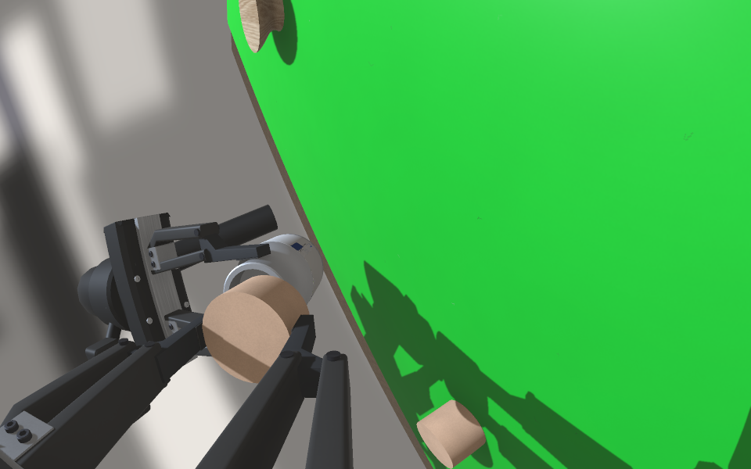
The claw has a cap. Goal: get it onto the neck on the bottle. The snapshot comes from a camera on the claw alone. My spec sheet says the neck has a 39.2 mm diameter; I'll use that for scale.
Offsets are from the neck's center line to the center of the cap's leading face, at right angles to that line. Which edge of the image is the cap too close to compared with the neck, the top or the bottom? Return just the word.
bottom
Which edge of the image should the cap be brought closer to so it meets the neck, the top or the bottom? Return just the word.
top
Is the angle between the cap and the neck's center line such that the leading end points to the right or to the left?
right
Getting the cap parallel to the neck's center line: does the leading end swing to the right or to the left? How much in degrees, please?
4.6° left
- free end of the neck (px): (255, 298)
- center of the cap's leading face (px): (269, 316)
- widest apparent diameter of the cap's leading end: 85 px
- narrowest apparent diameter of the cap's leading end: 71 px
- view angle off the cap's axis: 31.5°
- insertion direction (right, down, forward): [0.01, -0.13, 0.99]
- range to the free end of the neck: 17.7 cm
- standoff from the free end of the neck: 7.4 mm
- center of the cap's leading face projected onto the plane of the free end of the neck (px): (273, 311)
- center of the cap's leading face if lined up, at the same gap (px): (250, 302)
